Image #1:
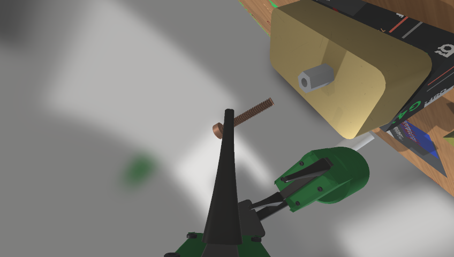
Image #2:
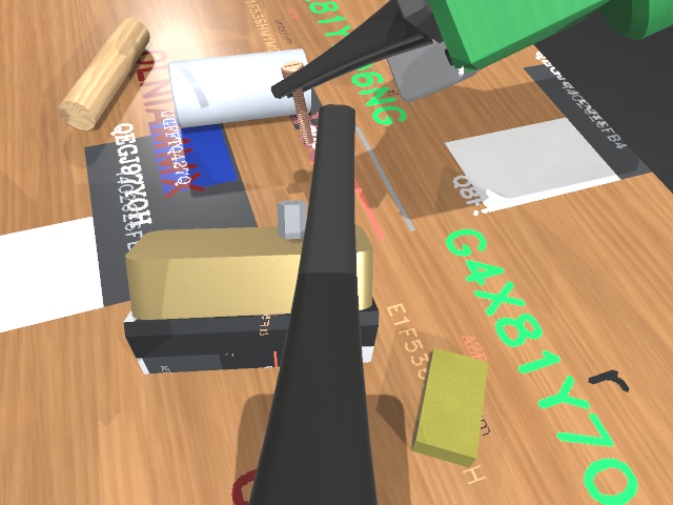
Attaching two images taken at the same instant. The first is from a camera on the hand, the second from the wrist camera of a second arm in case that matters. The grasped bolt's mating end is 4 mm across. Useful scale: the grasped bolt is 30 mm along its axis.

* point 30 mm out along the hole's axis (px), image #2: [288, 119]
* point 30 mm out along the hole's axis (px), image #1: [248, 103]
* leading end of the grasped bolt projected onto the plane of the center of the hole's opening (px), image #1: [314, 85]

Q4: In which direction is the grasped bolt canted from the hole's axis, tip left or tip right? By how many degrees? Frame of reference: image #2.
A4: right, 10°

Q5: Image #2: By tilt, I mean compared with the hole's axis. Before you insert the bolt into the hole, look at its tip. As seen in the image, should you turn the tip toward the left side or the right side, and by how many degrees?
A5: The left side, 10 degrees
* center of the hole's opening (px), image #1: [304, 82]
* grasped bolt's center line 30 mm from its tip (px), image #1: [217, 132]

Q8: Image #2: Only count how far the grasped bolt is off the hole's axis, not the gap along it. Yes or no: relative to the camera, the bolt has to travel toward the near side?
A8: Yes

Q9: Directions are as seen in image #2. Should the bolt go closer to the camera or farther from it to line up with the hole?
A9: Closer
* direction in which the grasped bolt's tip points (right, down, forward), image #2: [0.15, 0.71, 0.69]
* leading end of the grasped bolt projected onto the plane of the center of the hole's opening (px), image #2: [310, 200]

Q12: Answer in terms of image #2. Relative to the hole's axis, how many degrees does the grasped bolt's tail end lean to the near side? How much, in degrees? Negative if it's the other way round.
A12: 27

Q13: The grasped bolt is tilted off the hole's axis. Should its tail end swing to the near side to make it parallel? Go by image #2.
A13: no
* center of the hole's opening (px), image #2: [291, 202]

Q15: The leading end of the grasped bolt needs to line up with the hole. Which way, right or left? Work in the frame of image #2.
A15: left

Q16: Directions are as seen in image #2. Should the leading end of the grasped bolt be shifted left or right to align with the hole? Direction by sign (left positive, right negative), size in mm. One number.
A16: 7
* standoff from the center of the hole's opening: 21 mm
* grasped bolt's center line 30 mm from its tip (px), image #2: [292, 66]
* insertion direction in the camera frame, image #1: [0.92, -0.36, 0.13]
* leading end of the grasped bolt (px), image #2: [308, 142]
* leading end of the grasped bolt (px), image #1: [272, 101]

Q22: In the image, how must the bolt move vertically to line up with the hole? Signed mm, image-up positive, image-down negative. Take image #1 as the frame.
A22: +3 mm

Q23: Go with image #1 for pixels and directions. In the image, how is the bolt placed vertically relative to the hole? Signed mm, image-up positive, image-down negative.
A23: -3 mm

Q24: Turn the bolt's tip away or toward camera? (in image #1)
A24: away

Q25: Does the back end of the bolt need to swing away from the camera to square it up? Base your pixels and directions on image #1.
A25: No
